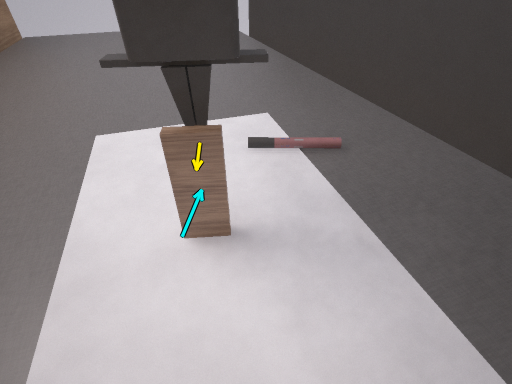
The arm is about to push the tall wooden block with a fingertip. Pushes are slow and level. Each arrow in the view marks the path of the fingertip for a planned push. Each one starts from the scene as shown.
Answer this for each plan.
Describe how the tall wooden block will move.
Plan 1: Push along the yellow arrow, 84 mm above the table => It starts to tip over.
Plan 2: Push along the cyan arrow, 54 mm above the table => It starts to tip over.
